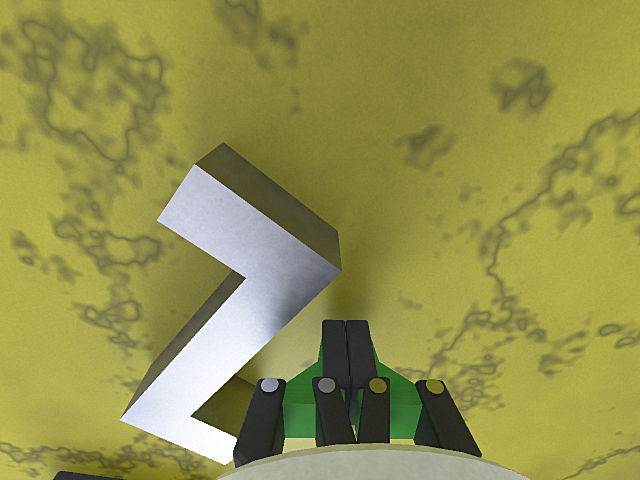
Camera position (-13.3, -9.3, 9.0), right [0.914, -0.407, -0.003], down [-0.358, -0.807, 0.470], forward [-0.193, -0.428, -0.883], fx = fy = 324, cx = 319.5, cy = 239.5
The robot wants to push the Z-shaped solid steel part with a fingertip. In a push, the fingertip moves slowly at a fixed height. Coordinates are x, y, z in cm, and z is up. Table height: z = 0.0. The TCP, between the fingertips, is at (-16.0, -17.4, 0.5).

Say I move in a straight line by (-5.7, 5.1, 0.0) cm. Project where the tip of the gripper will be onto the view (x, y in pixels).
(119, 284)

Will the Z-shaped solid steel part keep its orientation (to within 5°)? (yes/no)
no

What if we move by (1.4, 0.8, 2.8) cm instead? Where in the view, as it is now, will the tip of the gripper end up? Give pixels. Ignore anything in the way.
(387, 379)

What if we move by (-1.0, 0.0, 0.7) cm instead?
(319, 361)

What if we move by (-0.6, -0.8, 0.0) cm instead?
(338, 358)

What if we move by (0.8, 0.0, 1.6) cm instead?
(372, 368)
